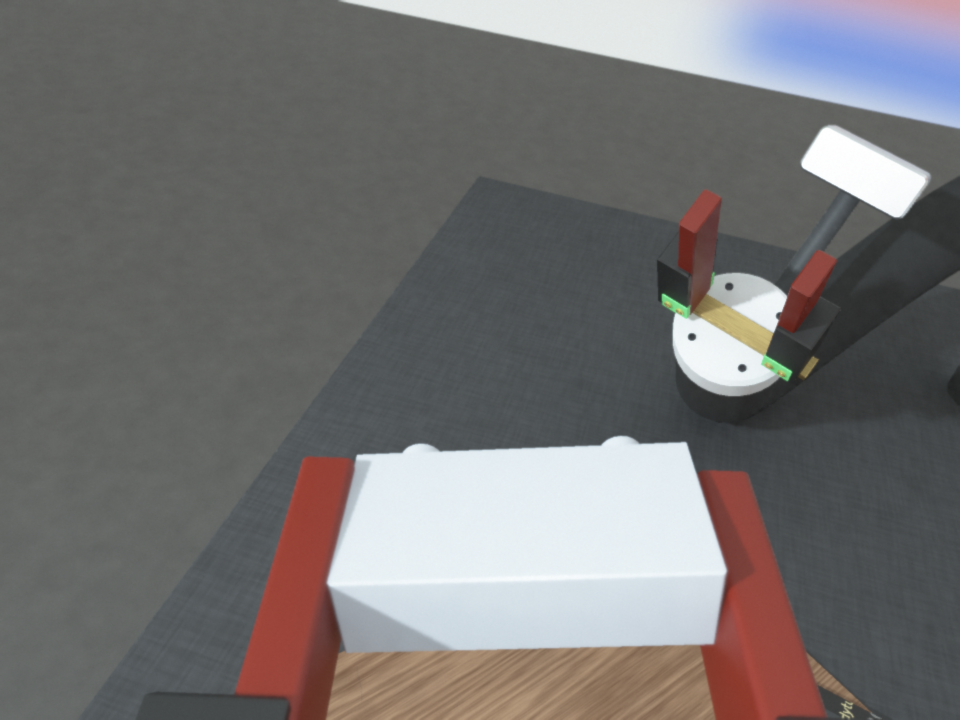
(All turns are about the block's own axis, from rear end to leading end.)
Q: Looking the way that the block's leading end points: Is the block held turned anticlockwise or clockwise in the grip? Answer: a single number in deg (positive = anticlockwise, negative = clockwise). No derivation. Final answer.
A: +5
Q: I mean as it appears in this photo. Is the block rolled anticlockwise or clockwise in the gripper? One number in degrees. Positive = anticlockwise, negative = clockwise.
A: +5
